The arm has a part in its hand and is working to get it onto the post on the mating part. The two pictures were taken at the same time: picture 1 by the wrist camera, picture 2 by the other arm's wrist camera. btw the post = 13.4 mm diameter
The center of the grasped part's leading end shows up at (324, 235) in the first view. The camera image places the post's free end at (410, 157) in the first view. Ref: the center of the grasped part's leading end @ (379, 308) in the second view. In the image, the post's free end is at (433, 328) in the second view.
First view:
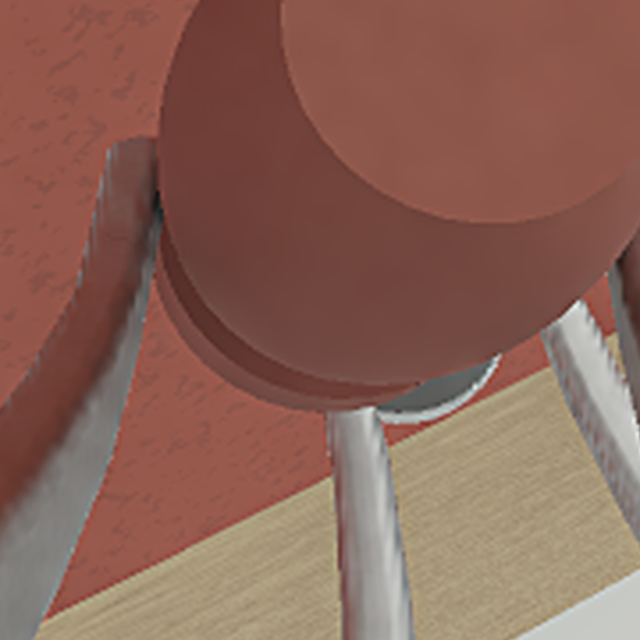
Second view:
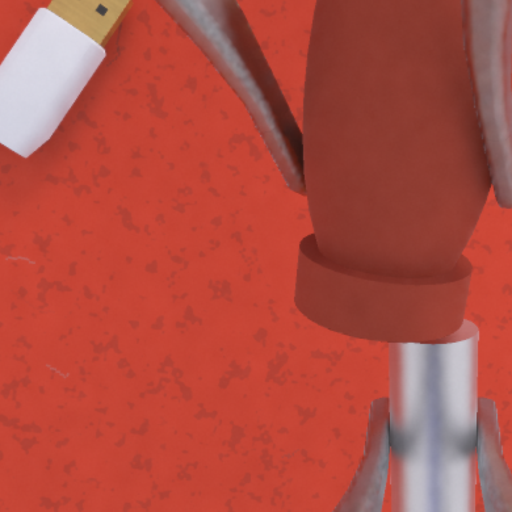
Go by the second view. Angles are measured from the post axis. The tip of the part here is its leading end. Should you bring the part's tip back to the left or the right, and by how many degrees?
The right, 9°
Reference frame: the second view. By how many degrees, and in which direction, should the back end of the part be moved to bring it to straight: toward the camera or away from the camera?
3°, away from the camera
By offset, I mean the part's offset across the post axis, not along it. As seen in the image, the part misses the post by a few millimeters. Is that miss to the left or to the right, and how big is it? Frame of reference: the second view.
To the left, 8 mm
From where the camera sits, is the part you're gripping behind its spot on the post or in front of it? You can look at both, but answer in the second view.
In front
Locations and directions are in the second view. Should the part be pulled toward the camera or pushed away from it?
pushed
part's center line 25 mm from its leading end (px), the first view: (383, 156)
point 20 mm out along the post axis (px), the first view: (415, 86)
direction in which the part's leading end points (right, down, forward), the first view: [-0.15, 0.29, 0.94]
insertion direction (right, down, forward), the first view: [0.00, 0.30, 0.95]
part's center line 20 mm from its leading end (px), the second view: (398, 170)
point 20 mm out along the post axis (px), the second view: (433, 194)
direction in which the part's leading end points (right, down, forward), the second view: [-0.15, 0.92, 0.37]
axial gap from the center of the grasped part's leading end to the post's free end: 0.005 m
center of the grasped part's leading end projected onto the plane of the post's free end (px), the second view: (380, 338)
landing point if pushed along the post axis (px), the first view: (325, 247)
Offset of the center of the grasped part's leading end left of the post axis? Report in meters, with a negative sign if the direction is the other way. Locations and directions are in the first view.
0.006
